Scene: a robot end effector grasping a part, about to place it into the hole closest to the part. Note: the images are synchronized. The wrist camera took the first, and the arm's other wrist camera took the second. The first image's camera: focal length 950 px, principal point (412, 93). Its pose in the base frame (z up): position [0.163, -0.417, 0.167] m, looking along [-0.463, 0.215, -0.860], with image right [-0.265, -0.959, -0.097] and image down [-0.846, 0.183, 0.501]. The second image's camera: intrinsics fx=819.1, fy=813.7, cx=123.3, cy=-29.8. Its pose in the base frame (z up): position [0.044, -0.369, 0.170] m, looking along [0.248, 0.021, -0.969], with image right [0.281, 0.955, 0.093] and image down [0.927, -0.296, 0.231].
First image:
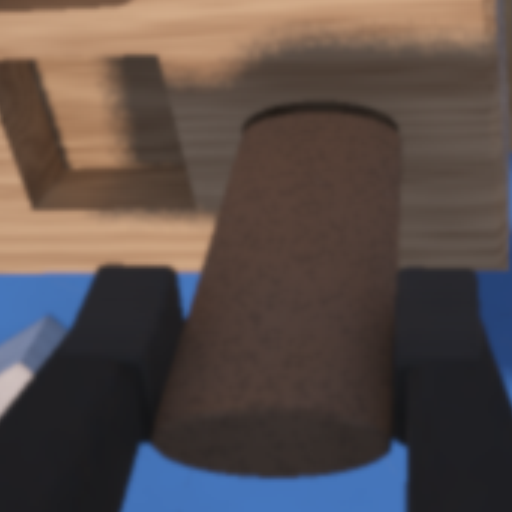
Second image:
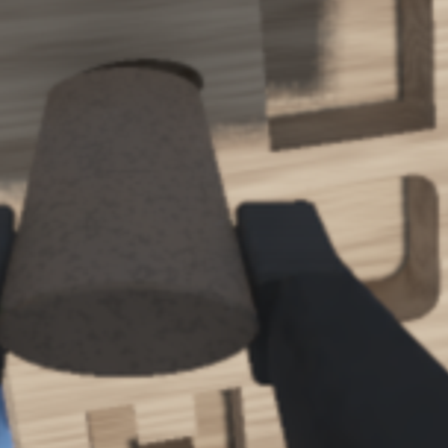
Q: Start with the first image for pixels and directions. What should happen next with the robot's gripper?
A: Swing the part's back end 5° to the left, pivoting on its tip. Roll it 6° anticlockwise, as seen from its back end. Move the part 0.9 mm to the left. Then guide it straight in.

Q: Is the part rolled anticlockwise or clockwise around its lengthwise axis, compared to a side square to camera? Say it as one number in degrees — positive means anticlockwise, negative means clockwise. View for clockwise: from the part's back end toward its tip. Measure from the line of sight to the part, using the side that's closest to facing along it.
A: 10
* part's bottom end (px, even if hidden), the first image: (322, 140)
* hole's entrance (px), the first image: (318, 131)
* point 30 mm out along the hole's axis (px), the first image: (275, 259)
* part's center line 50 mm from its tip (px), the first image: (278, 400)
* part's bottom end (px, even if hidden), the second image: (123, 97)
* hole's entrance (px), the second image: (128, 91)
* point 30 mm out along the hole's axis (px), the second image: (151, 181)
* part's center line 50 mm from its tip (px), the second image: (126, 293)
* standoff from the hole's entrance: 2.3 mm
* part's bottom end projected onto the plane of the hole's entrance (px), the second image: (122, 91)
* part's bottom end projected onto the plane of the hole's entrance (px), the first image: (324, 131)

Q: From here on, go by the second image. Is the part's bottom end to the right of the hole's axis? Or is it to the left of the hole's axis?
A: left
